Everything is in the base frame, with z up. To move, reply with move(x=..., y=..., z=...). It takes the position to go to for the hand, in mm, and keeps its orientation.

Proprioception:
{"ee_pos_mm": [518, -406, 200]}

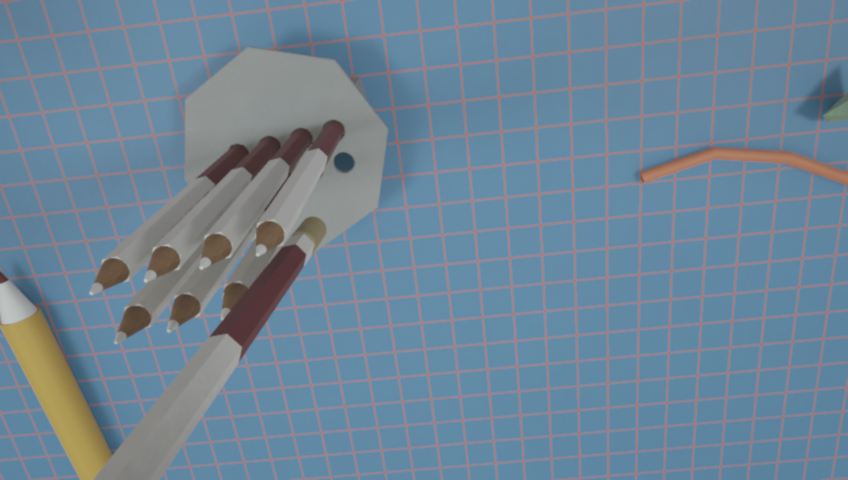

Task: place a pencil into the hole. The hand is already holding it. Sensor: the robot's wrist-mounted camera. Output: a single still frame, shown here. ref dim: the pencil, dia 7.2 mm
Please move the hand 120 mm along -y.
move(x=518, y=-526, z=200)
